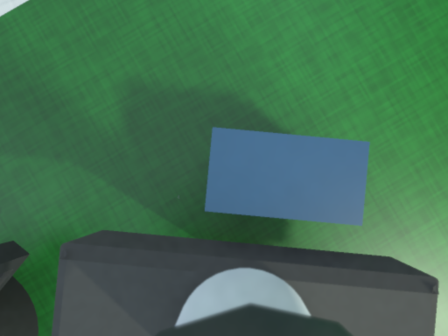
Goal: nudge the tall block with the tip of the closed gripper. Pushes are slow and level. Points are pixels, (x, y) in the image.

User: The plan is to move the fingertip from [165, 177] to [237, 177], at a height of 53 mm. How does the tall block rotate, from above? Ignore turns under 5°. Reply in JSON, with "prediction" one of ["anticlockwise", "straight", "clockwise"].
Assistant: {"prediction": "straight"}

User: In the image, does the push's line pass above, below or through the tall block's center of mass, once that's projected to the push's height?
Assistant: Through it

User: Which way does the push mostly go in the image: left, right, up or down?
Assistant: right
